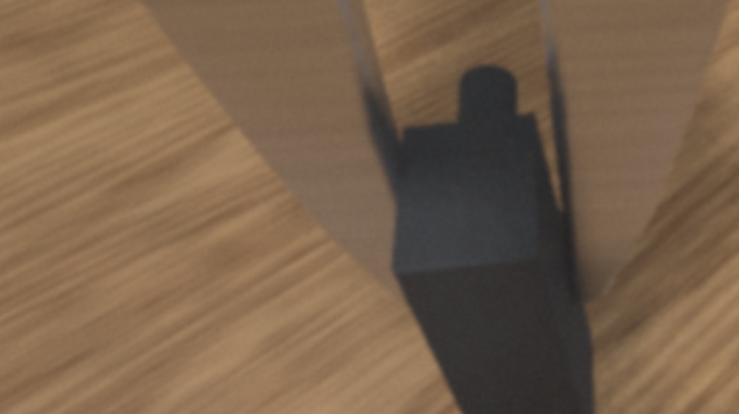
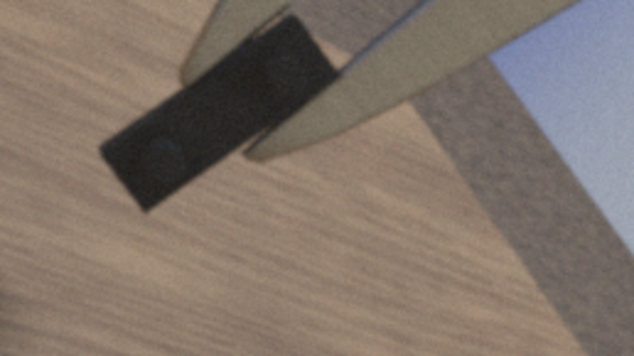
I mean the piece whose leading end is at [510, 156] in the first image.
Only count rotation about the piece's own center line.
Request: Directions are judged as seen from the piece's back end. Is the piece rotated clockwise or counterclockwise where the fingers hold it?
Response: Counterclockwise
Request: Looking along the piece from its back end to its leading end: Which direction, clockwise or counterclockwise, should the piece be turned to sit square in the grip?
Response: Clockwise
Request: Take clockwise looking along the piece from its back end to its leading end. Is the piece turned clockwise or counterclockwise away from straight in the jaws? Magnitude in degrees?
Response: Counterclockwise, 5 deg
